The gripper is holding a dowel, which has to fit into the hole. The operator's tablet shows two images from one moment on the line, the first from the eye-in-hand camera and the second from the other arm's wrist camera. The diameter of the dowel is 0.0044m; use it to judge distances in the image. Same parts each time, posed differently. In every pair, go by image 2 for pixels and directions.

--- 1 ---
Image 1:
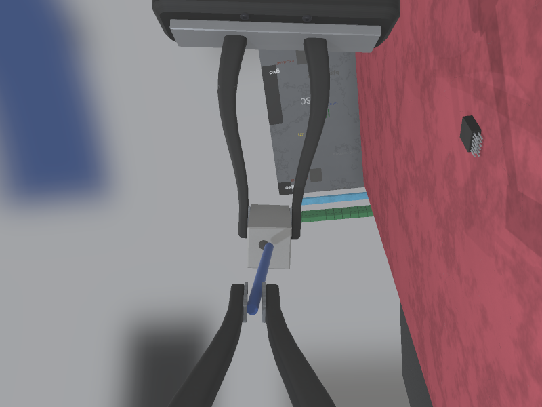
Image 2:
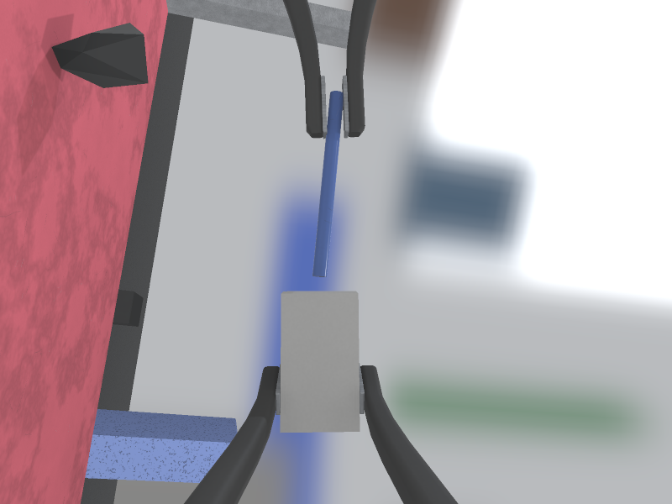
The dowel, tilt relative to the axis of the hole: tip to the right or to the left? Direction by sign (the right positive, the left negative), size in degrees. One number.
-6
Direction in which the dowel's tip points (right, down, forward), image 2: [-0.09, 0.99, -0.12]

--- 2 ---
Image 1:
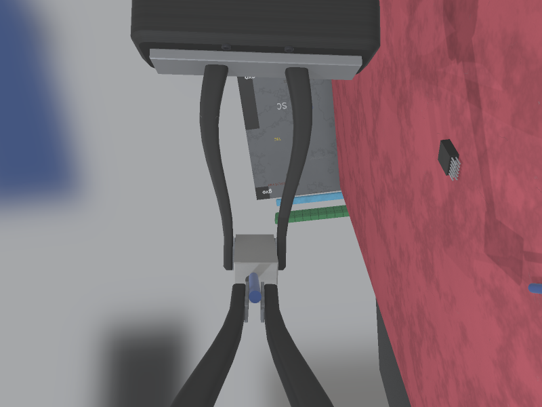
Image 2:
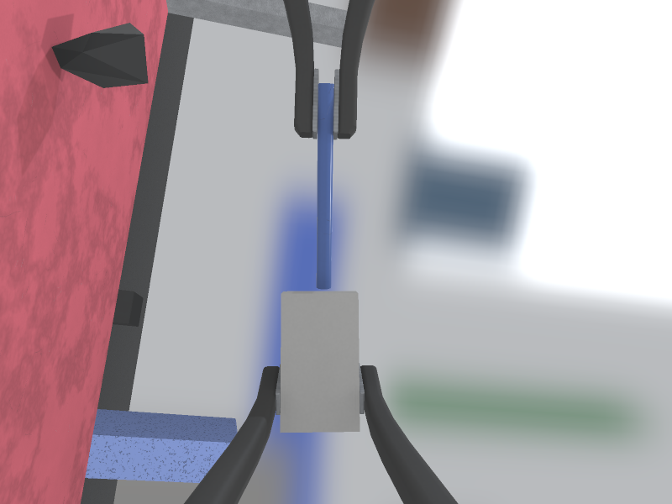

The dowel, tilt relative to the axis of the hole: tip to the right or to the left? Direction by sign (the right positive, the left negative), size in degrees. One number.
-1
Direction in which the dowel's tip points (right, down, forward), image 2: [-0.02, 0.97, 0.23]

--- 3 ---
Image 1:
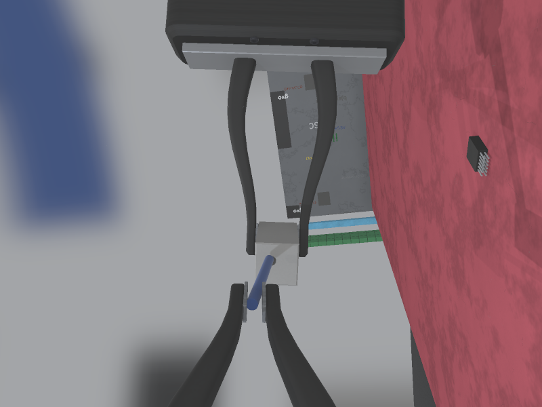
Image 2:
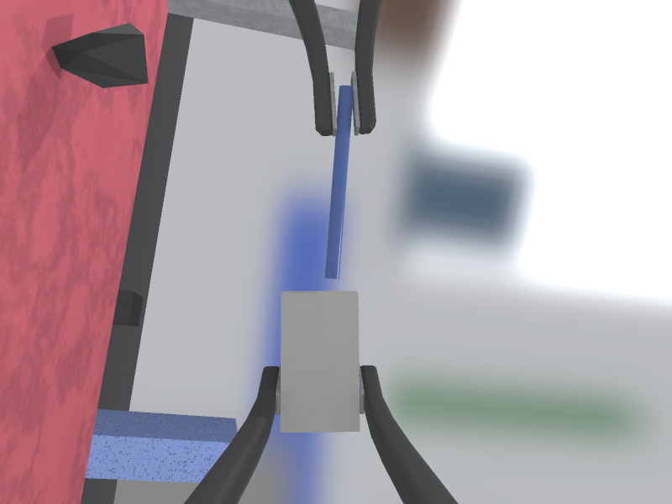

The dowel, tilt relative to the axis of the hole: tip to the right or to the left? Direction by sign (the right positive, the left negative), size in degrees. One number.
-5
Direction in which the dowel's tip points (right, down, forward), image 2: [-0.08, 1.00, -0.03]

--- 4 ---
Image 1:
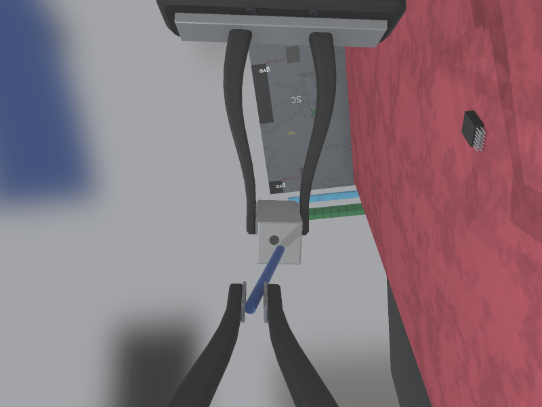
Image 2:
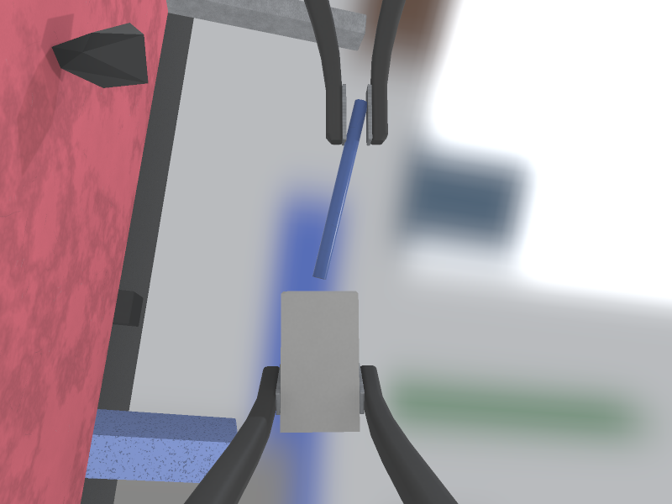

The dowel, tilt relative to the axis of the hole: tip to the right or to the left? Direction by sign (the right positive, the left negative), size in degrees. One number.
-14
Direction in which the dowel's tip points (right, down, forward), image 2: [-0.23, 0.97, -0.10]

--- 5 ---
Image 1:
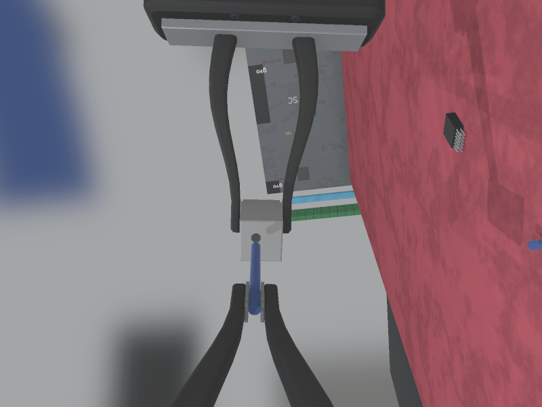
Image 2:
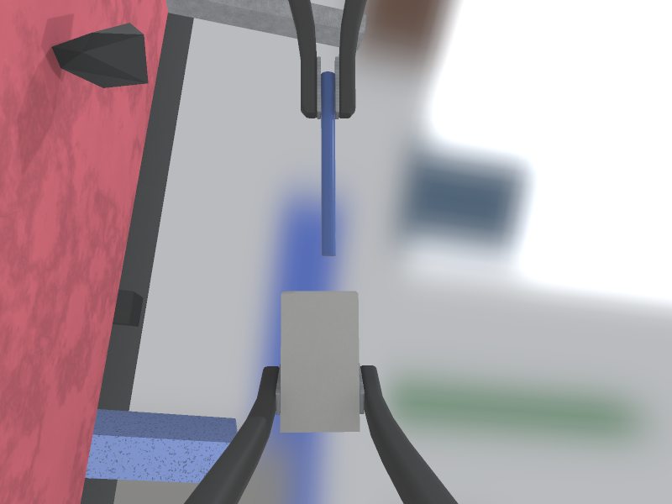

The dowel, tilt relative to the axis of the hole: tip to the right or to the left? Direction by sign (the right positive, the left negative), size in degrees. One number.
0
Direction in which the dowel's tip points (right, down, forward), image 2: [0.01, 0.99, -0.11]

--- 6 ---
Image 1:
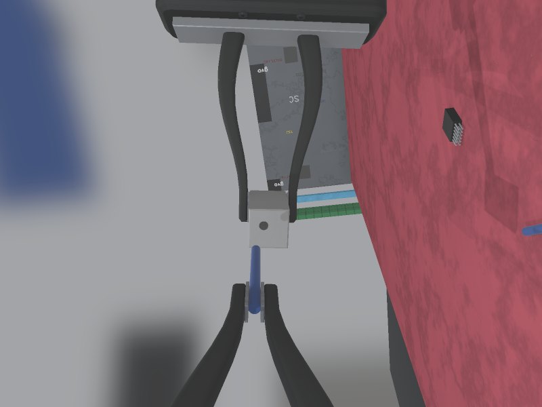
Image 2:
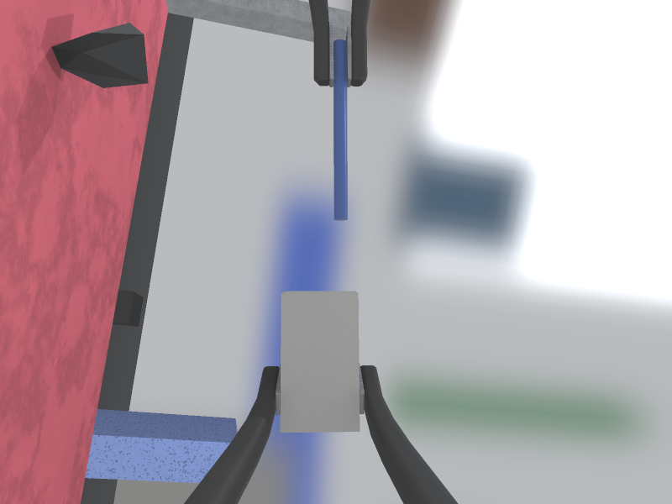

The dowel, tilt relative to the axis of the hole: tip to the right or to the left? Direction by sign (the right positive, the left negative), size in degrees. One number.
0
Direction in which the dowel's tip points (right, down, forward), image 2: [0.00, 1.00, -0.08]
